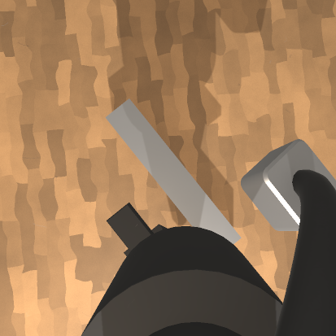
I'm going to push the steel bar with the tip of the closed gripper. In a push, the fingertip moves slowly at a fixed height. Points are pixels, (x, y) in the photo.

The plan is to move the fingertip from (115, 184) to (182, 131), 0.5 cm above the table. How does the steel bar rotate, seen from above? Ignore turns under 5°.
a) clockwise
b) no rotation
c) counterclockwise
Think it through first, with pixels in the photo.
In the photo, it goes mostly right.
The center of mass is at (172, 176).
The push's line passes above the center of mass.
Pushing right, above the center of mass, turns it clockwise.
Answer: a
